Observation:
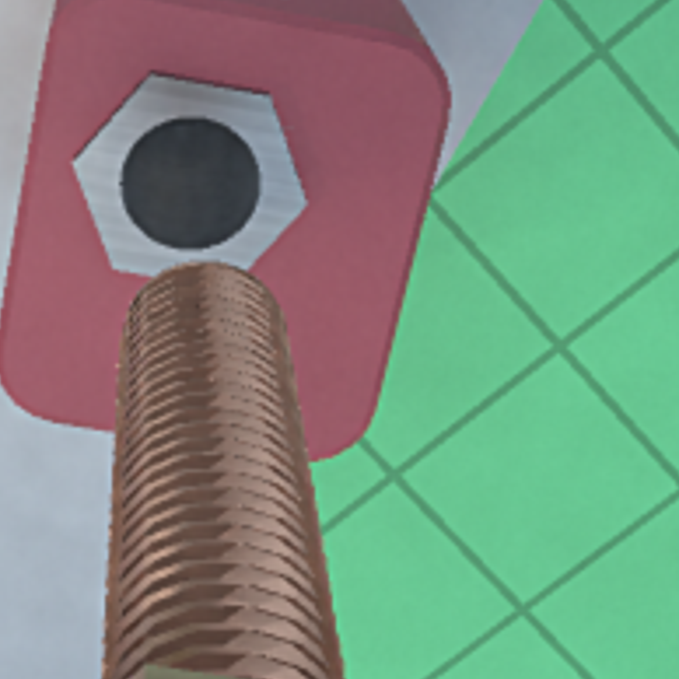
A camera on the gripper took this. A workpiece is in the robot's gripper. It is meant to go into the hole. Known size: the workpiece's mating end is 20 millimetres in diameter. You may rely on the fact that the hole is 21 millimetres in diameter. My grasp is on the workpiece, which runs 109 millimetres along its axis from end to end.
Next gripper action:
It's lined up and straight, so slide it straight in.
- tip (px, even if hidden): (203, 334)
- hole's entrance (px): (190, 184)
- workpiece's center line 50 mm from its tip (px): (215, 546)
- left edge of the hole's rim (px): (120, 189)
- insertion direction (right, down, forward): [-0.02, -0.34, 0.94]
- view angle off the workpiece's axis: 23.1°
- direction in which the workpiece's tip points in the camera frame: [-0.01, -0.34, 0.94]
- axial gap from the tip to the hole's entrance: 0.0564 m
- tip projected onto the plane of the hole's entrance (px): (192, 184)
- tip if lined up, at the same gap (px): (200, 334)
